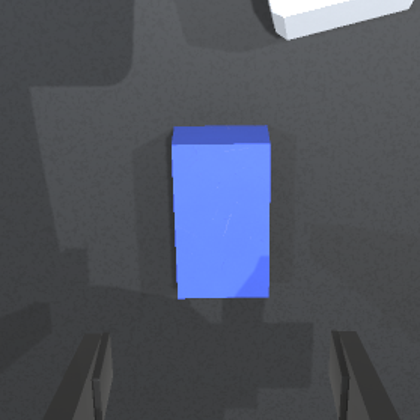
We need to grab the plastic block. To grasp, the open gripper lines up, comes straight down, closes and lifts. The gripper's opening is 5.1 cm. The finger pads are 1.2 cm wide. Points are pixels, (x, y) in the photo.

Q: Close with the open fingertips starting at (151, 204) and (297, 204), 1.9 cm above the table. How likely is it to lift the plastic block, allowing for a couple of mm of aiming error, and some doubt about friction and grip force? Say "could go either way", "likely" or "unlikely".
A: could go either way
